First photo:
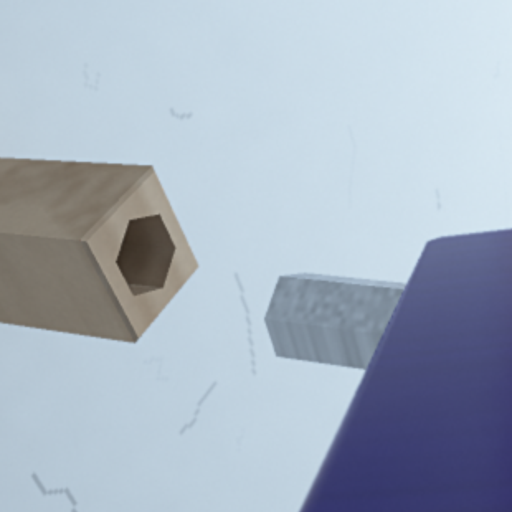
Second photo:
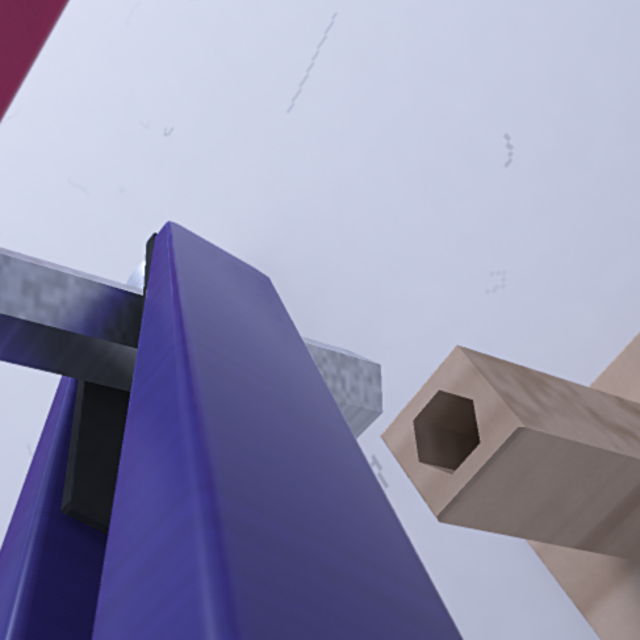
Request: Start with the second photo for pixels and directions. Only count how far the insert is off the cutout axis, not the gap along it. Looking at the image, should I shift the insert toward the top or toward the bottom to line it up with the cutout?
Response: Shift it toward the bottom of the image.

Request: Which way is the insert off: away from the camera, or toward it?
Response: toward

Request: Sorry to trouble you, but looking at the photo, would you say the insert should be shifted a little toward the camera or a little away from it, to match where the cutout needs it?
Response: away

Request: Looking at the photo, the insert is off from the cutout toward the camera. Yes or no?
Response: Yes

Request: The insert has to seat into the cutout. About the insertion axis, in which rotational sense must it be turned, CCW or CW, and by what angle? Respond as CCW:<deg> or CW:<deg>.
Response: CCW:6

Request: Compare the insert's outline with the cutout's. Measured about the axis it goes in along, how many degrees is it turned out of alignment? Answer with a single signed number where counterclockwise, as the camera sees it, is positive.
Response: -6 degrees

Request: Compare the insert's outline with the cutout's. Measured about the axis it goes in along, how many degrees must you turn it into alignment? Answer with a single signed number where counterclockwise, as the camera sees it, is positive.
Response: +6 degrees
